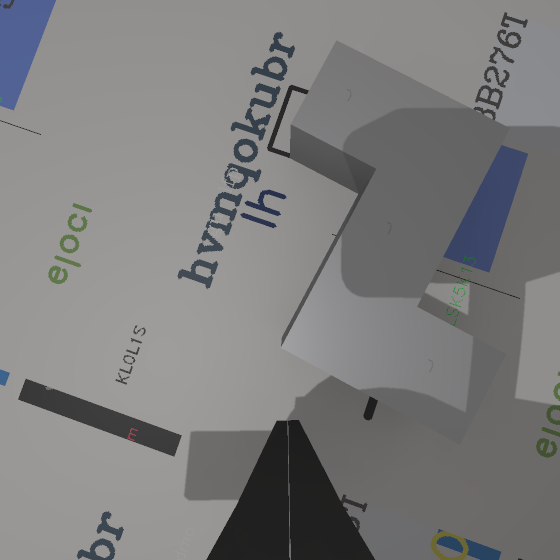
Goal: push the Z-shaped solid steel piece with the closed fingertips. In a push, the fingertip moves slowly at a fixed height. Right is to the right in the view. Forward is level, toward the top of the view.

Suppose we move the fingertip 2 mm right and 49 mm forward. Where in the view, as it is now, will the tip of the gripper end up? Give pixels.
[295, 279]

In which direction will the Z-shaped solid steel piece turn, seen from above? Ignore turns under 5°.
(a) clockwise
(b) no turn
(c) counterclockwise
a
